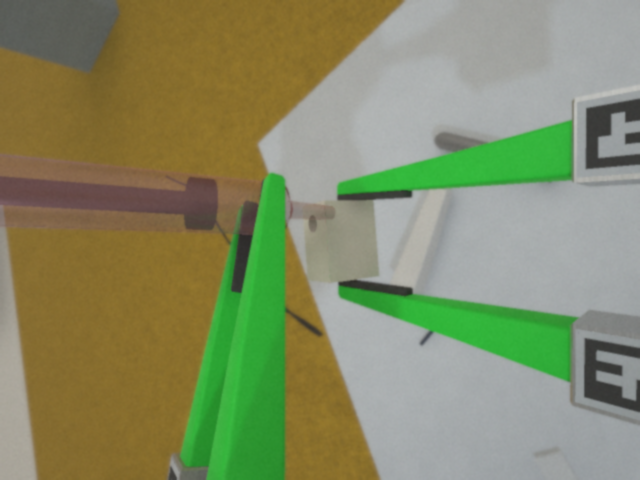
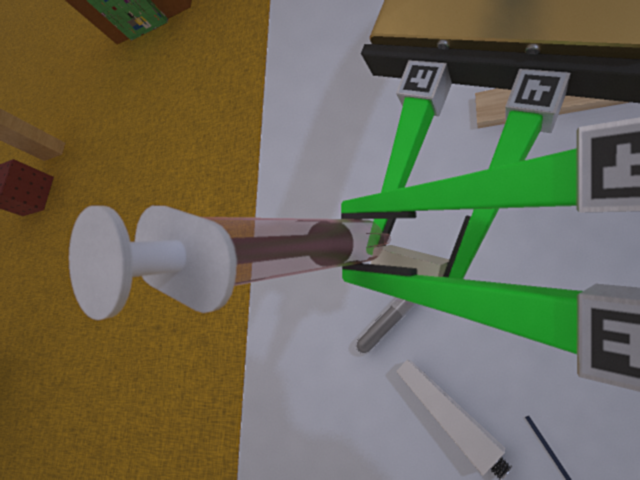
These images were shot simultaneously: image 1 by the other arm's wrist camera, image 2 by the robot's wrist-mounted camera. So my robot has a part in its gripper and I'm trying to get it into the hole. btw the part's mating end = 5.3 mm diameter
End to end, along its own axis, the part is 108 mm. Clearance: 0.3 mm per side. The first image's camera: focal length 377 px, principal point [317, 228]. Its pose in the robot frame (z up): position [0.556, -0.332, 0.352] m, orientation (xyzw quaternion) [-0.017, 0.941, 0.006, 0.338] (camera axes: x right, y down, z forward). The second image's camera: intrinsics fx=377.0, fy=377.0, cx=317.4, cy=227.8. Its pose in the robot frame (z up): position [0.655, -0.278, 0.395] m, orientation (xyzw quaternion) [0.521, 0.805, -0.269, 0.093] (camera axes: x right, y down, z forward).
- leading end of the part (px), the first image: [331, 212]
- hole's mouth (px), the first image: [312, 223]
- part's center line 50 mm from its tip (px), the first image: [159, 201]
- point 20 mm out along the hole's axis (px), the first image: [257, 226]
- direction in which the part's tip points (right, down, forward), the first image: [0.88, 0.04, 0.48]
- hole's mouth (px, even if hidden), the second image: [385, 273]
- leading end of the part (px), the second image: [386, 238]
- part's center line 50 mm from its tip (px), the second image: [310, 245]
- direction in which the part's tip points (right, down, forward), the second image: [0.58, -0.01, 0.81]
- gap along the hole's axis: 0.3 mm
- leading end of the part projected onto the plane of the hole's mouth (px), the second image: [386, 238]
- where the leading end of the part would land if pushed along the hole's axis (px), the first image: [332, 212]

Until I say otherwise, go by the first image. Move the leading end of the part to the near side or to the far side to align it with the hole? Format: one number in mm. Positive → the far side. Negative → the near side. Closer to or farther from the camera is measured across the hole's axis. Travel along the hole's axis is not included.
13.4

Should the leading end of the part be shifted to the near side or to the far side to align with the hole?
far side

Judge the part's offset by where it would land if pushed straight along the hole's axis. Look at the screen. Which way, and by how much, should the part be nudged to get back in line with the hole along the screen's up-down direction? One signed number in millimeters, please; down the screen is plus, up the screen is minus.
+3.4 mm

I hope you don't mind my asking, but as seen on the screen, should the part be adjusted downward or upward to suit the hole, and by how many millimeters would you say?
Downward, 3.4 mm

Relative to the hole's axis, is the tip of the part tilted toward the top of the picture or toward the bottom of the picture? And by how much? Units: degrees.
down, 5°

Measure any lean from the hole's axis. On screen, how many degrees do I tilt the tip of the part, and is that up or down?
5°, up
